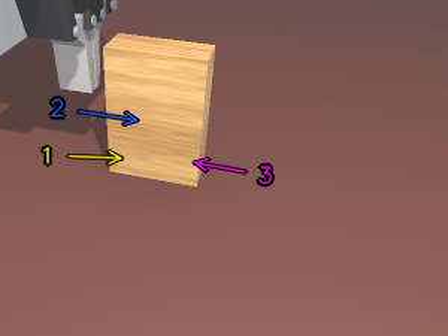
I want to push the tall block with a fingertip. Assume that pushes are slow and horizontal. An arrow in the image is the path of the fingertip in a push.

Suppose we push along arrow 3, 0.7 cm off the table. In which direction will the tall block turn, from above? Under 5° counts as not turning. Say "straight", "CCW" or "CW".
straight
